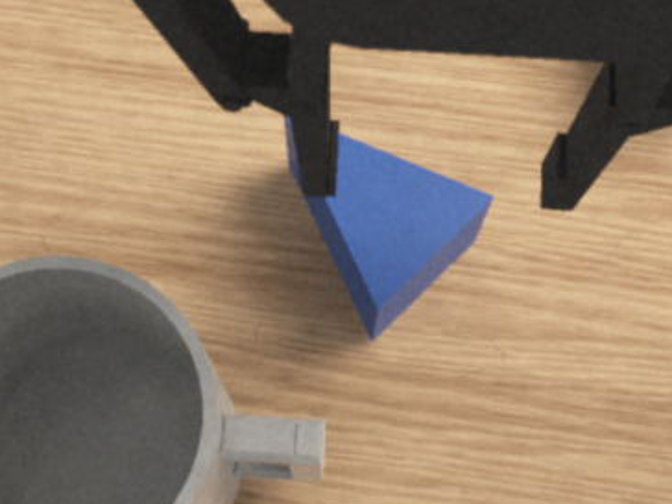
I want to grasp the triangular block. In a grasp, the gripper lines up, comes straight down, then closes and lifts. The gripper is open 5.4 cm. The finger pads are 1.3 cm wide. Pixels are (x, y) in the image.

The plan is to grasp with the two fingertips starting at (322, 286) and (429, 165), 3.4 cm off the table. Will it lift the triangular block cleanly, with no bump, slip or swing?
Yes
